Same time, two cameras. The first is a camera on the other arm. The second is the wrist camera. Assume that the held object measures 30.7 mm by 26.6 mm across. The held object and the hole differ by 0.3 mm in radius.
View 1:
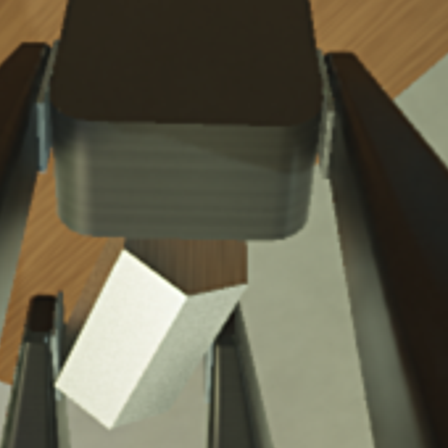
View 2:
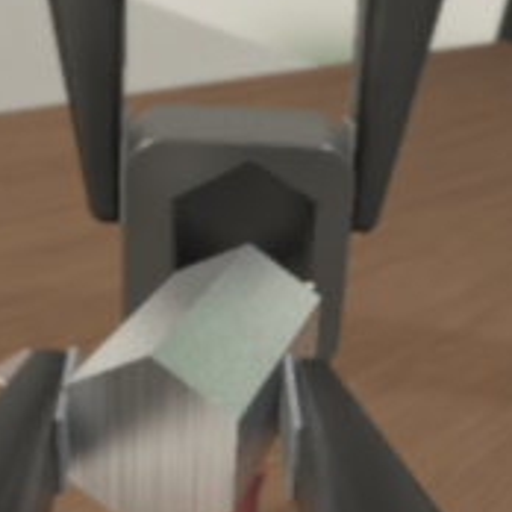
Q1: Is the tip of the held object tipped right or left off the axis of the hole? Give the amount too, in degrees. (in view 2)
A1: Right, 20°
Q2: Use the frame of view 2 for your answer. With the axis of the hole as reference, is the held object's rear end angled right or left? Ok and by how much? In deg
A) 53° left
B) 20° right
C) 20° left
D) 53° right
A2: C
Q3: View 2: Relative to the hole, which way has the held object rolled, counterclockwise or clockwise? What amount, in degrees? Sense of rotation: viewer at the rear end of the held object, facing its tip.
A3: 0°
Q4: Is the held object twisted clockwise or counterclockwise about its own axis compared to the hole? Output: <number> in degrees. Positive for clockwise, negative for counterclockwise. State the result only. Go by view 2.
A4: 0
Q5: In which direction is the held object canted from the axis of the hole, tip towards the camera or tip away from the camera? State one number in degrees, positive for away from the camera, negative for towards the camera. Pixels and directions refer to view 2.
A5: 2
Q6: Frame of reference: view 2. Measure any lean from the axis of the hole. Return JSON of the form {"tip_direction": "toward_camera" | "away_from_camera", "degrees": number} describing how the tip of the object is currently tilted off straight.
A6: {"tip_direction": "away_from_camera", "degrees": 2}
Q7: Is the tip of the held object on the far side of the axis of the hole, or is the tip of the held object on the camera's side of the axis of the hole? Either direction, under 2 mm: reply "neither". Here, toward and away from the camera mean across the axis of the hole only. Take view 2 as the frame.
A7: Far side
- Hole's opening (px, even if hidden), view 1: (193, 163)
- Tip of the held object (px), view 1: (187, 238)
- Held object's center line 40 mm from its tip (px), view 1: (124, 353)
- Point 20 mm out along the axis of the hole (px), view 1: (191, 239)
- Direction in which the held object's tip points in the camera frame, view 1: [0.38, -0.74, -0.55]
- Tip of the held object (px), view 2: (244, 324)
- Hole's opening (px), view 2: (245, 243)
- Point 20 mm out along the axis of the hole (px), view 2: (248, 282)
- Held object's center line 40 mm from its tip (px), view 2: (163, 429)
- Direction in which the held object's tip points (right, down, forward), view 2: [0.30, -0.42, 0.85]
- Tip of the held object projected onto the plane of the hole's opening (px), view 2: (240, 270)
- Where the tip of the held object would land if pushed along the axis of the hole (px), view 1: (191, 142)
